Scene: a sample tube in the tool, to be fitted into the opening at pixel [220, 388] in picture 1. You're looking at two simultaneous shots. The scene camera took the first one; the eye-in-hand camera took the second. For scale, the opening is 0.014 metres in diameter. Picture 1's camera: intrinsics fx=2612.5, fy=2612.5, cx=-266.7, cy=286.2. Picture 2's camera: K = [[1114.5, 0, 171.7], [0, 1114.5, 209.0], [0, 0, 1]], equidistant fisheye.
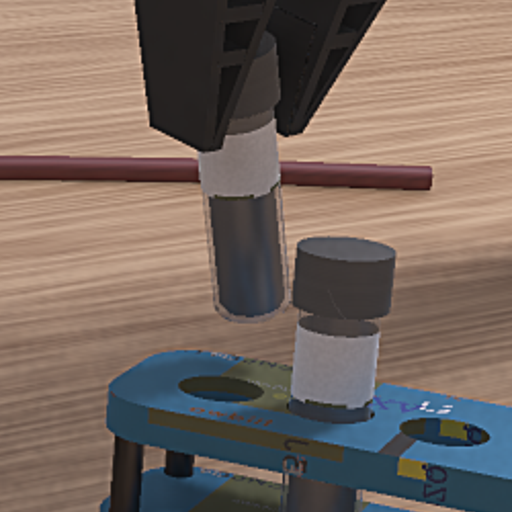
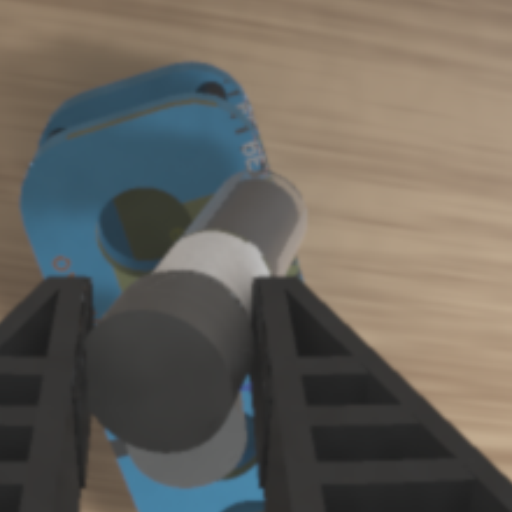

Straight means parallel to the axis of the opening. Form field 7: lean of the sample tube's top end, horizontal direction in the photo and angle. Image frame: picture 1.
Left, 9°

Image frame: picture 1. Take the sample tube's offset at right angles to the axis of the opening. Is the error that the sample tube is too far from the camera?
Yes

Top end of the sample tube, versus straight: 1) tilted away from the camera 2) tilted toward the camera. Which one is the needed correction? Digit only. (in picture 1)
1

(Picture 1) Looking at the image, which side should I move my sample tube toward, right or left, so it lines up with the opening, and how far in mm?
Left, 4.0 mm
